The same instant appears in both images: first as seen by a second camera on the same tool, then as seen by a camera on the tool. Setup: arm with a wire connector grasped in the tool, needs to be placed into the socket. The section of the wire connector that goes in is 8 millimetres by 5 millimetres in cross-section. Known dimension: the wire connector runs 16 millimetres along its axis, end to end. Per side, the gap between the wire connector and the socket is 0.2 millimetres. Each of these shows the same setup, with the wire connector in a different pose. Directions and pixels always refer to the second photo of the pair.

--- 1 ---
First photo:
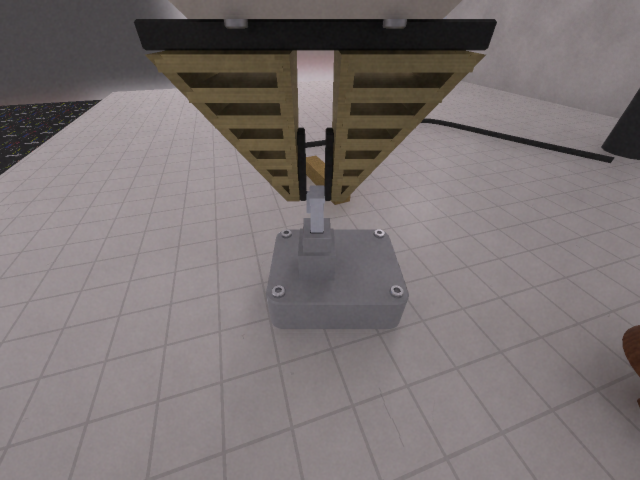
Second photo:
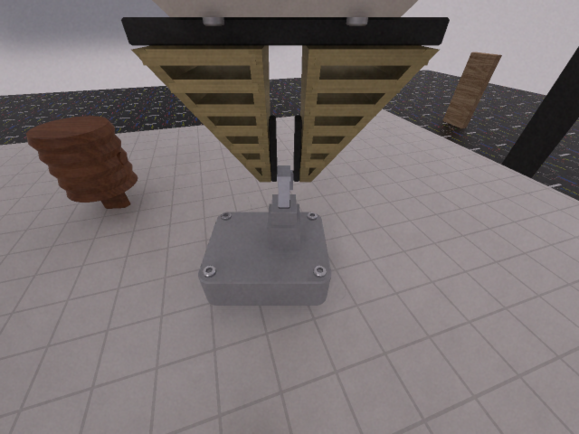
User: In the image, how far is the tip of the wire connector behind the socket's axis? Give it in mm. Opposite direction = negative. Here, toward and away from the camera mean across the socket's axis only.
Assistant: 0.0

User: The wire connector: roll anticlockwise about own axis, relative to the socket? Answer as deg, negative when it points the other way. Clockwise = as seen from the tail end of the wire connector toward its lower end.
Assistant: 0

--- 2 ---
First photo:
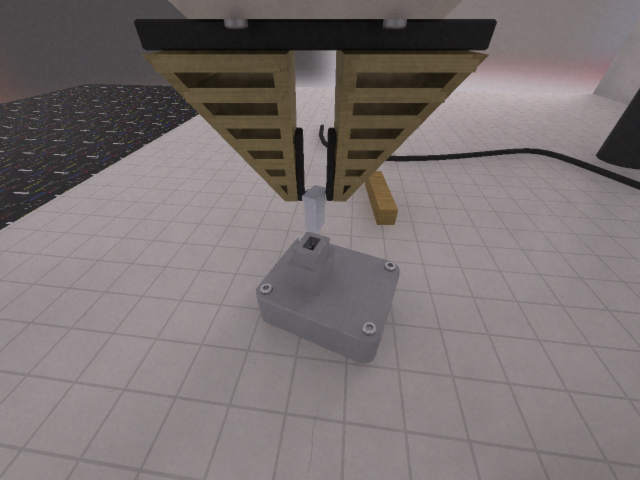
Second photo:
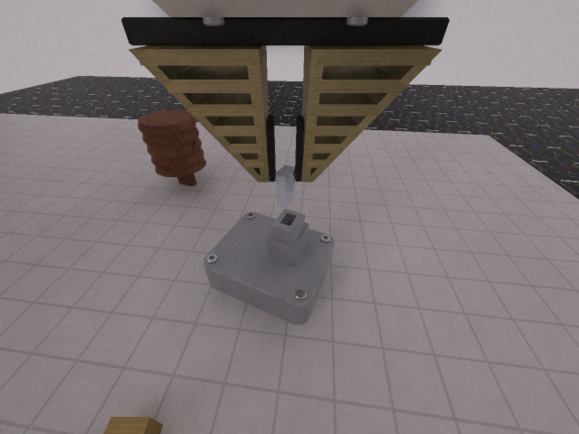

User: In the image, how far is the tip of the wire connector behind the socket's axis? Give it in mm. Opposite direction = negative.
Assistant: 0.8

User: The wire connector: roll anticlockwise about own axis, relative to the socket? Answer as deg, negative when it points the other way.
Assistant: -4

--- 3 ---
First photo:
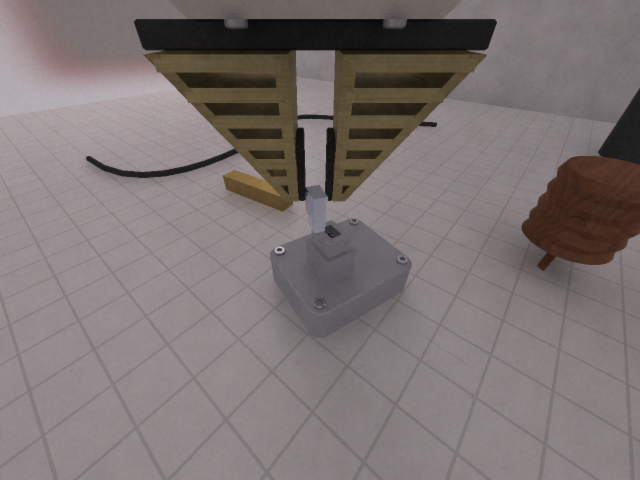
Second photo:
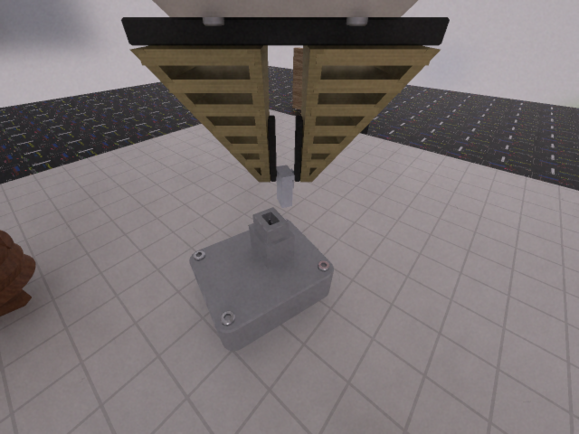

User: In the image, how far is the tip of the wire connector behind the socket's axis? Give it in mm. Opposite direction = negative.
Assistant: 4.2

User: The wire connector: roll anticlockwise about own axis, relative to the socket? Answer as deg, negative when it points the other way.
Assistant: -14

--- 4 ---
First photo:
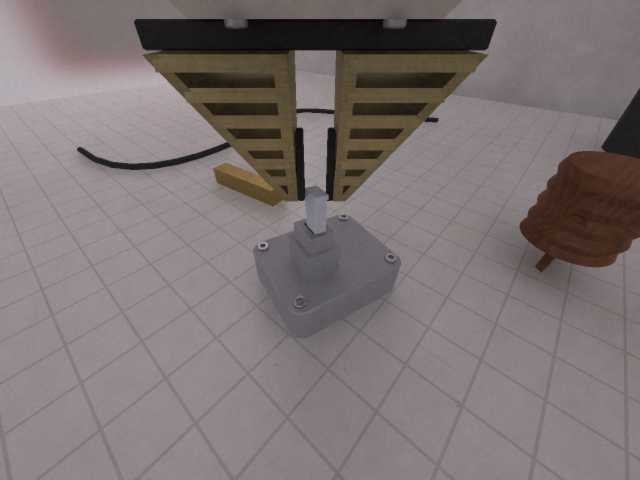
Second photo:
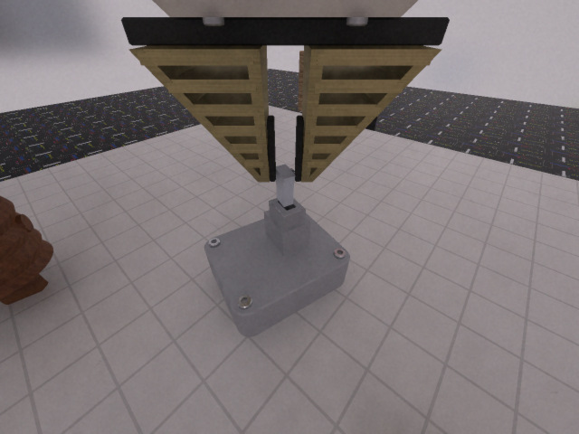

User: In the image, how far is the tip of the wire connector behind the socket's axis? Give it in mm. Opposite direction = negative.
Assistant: 1.9

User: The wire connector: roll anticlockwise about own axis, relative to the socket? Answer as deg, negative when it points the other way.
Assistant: -4

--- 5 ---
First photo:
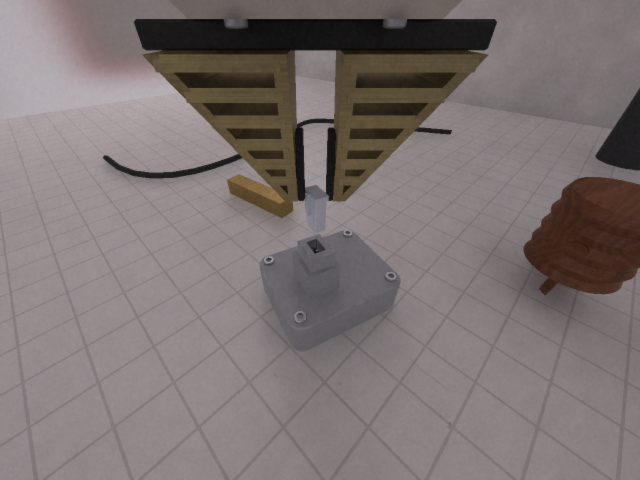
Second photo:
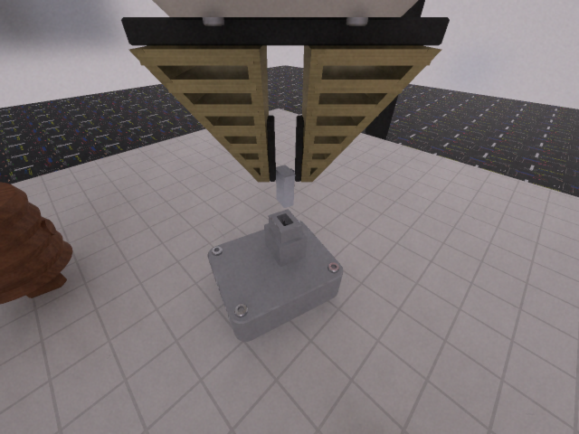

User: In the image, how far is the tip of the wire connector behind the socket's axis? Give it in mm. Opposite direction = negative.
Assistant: 0.0

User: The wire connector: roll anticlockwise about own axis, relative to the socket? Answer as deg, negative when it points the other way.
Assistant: 0

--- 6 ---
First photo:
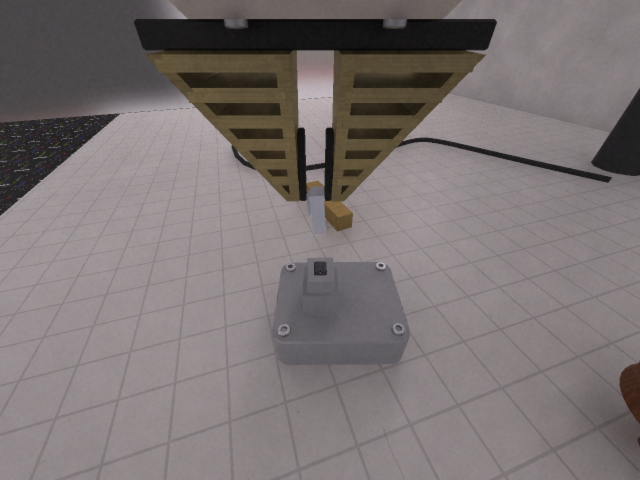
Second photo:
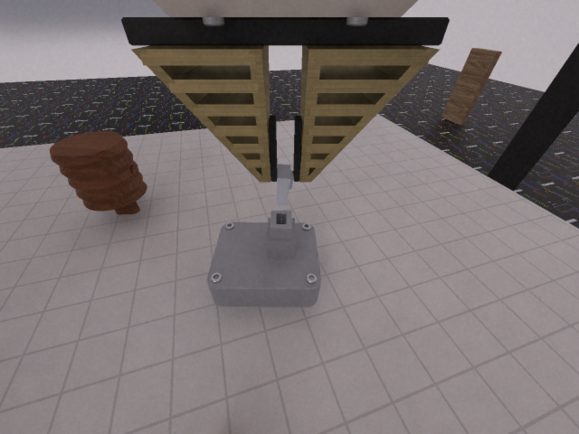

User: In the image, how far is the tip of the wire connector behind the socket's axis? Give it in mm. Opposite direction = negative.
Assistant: -5.3

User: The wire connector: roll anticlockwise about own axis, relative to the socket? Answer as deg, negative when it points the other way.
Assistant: 0
